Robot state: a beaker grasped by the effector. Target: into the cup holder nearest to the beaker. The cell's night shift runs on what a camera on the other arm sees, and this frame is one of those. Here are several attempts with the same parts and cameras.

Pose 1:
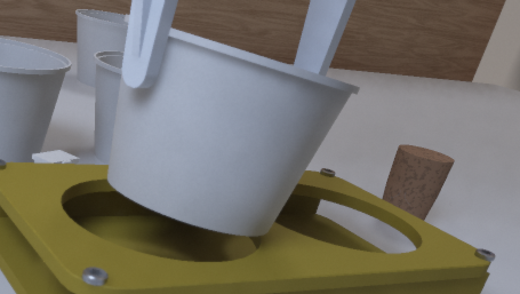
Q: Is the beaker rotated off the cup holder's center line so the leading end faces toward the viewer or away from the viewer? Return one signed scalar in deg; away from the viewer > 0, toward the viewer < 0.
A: -6

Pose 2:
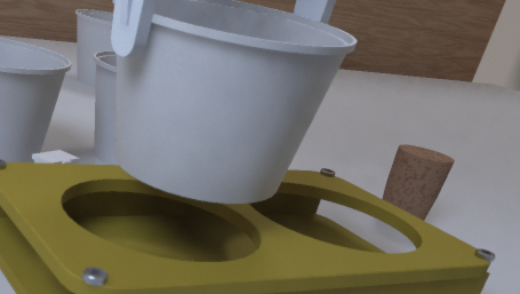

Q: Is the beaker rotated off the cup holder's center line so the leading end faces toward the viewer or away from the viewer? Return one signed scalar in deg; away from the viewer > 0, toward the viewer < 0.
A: 3

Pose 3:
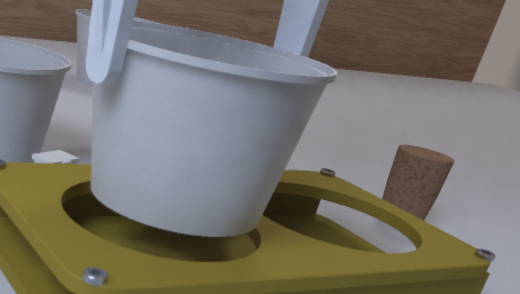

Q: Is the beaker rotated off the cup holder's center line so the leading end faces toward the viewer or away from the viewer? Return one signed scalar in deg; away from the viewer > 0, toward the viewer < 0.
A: 0

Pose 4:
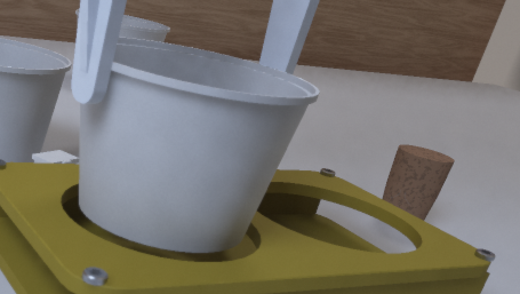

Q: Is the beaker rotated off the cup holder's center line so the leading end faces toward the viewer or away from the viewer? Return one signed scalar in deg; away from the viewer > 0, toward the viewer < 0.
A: 0

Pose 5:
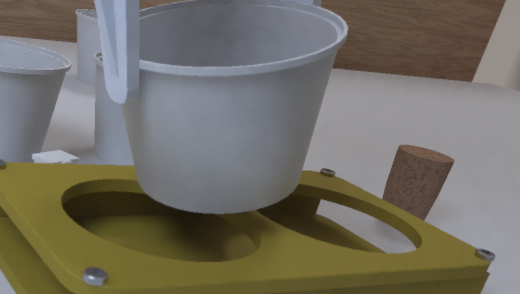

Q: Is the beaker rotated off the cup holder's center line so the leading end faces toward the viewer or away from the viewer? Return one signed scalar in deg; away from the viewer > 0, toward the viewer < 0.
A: 12
